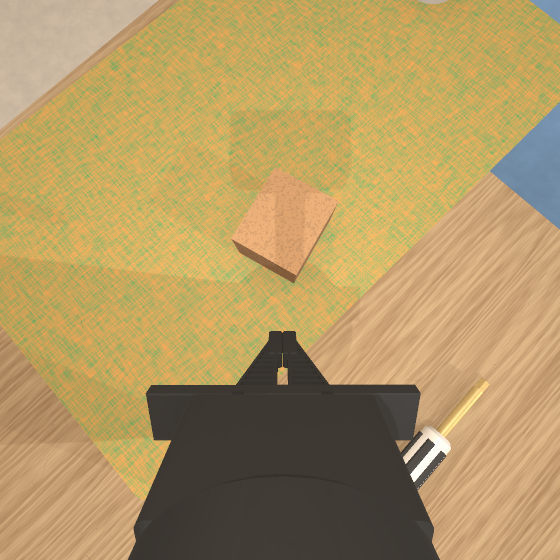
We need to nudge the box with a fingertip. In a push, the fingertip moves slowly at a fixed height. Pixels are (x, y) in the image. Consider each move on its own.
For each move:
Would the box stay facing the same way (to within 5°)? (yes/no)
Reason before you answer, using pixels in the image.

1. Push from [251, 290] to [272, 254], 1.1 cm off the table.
Center of mass: [285, 229]
The line of the push goes through the center of mass.
That leaves almost no lever to turn it.
Answer: yes

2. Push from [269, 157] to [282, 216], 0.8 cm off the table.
Center of mass: [285, 229]
Looking along the push, its line passes 0.1 cm left of the center of mass.
That leaves almost no lever to turn it.
Answer: yes
